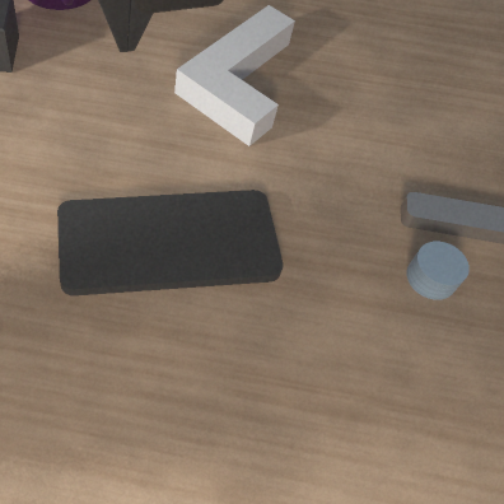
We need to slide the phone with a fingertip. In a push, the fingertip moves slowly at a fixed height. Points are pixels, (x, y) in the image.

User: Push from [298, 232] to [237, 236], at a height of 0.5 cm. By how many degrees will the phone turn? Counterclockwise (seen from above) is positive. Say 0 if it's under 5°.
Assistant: 0

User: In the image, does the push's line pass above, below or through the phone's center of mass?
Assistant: Through it
